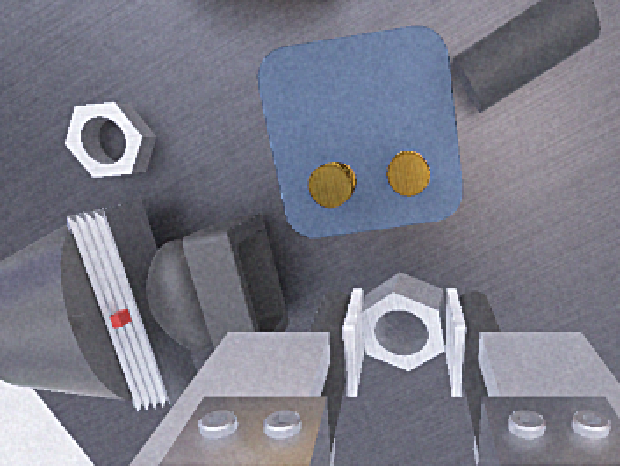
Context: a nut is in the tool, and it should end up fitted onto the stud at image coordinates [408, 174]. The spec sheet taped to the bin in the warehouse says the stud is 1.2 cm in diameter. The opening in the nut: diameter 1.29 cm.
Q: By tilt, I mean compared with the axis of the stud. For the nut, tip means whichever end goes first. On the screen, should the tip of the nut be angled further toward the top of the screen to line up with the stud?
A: No
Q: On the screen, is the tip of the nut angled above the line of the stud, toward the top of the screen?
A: Yes
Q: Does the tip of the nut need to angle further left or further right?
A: Further left
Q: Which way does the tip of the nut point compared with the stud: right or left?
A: Right
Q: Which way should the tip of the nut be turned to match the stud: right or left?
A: Left
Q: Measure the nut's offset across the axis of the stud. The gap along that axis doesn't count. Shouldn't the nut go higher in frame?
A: Yes
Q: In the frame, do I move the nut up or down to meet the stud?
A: up
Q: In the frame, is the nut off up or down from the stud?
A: down
